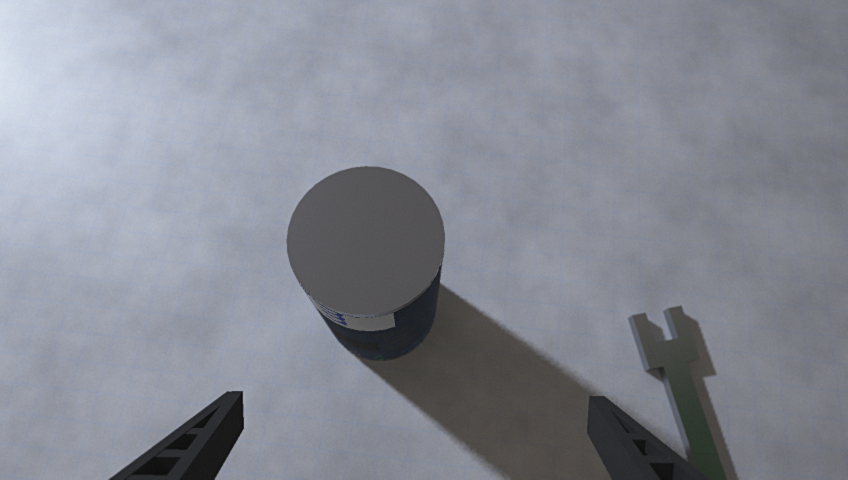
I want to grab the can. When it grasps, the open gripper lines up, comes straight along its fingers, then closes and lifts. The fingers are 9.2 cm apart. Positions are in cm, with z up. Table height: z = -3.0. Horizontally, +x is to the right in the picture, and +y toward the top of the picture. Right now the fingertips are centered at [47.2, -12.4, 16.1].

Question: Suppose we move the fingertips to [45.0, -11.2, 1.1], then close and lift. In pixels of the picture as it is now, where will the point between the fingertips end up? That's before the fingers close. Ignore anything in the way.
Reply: [373, 408]

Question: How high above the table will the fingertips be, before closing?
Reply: 4.1 cm

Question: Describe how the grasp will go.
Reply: The fingers miss it, and close on air.

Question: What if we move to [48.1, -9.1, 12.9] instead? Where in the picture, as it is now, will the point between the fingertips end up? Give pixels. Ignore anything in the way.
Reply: [441, 314]

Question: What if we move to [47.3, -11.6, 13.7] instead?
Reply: [418, 389]

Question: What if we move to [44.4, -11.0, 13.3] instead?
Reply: [327, 371]

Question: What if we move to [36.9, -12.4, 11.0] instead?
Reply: [118, 420]

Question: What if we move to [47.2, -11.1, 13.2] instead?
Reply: [416, 373]

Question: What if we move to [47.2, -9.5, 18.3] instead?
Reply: [415, 283]

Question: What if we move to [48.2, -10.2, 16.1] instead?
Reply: [450, 328]
